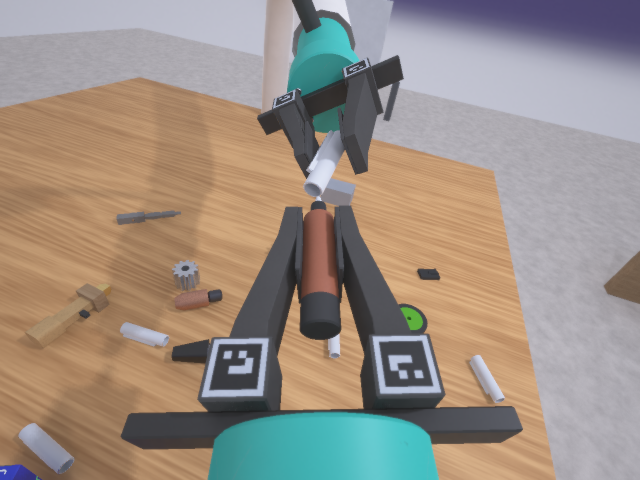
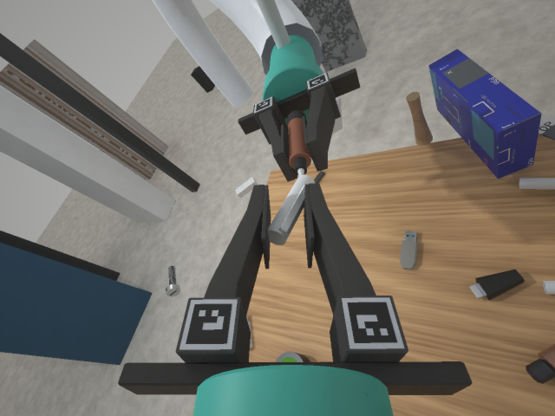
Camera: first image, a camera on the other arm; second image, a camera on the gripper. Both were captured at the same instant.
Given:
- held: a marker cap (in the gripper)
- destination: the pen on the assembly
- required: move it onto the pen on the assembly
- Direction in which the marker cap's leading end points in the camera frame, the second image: [0.41, -0.67, 0.62]
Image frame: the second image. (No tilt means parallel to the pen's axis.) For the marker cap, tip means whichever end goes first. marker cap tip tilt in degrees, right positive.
23
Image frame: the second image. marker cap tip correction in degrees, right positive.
-23
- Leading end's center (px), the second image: [306, 182]
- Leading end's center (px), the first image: [312, 190]
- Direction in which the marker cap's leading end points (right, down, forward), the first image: [-0.36, 0.77, -0.53]
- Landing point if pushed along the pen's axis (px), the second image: [305, 175]
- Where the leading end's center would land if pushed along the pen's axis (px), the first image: [312, 197]
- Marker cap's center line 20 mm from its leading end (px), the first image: [326, 163]
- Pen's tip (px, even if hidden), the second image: [301, 177]
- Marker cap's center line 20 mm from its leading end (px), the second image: [292, 206]
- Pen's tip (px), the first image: [318, 198]
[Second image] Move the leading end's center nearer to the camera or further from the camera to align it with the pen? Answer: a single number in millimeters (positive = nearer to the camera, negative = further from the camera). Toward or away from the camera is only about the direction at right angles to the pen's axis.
-1.3
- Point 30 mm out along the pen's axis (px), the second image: [304, 216]
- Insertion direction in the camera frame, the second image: [0.01, -0.72, 0.70]
